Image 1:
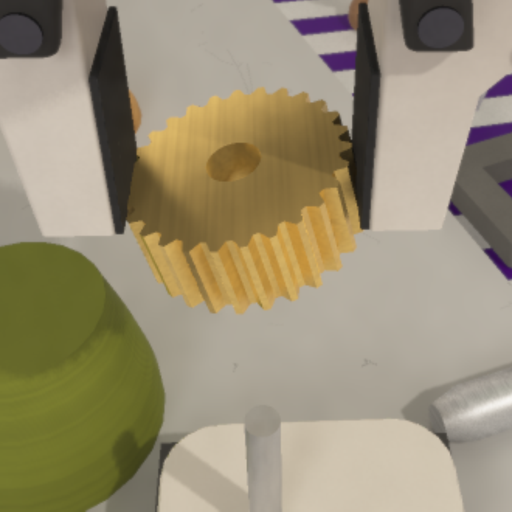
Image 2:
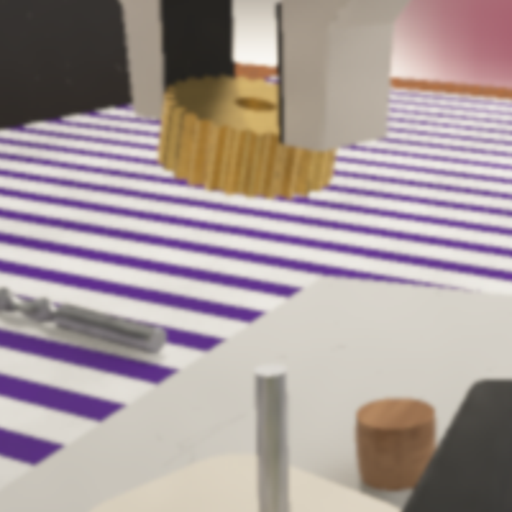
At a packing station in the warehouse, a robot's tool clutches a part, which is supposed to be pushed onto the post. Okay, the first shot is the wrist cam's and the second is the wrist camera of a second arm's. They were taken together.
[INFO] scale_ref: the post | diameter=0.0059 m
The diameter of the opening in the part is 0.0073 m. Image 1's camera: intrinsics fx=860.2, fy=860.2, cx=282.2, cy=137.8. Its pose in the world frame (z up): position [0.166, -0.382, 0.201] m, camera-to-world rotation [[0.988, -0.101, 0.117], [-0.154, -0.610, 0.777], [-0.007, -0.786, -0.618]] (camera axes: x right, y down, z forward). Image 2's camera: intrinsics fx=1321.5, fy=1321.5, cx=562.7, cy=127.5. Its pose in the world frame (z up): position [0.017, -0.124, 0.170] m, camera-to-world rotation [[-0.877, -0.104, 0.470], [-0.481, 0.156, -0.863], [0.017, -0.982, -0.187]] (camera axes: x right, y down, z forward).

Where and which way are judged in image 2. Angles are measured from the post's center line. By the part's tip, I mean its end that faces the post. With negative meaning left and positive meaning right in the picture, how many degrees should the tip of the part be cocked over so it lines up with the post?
9°

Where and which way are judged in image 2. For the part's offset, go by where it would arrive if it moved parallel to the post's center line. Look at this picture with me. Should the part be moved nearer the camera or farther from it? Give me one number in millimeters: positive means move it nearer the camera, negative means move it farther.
-2.9 mm

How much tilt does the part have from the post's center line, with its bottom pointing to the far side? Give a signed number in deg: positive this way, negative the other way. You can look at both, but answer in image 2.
+9

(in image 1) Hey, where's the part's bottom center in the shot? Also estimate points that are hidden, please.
[255, 223]

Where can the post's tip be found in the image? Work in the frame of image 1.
[262, 420]

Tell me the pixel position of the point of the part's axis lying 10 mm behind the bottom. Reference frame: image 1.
[236, 170]

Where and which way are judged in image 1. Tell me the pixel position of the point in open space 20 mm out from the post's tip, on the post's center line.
[259, 341]

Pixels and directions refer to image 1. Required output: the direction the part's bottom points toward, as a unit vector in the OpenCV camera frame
[0.23, 0.75, 0.63]

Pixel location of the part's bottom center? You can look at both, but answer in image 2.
[246, 165]

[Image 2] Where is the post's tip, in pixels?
[270, 369]

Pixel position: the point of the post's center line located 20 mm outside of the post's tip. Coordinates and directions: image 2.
[267, 265]

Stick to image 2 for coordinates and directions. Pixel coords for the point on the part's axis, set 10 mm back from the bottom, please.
[254, 112]

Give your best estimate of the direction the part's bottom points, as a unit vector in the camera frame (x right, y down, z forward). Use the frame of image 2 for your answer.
[-0.21, 0.93, 0.29]

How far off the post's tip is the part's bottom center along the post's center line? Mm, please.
39.4 mm

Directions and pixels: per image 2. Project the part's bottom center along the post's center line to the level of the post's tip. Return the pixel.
[252, 376]

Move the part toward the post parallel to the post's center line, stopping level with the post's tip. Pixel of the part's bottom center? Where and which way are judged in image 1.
[261, 397]
